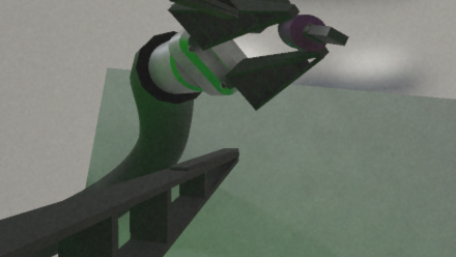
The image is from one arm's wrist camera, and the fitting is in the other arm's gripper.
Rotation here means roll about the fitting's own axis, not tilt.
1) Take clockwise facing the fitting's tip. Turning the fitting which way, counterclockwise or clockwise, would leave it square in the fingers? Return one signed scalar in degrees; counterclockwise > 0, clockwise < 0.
-25
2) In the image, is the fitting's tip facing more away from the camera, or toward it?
toward
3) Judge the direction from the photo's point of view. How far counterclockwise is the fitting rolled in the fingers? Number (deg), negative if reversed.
25
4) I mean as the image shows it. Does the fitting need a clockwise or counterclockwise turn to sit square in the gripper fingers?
clockwise
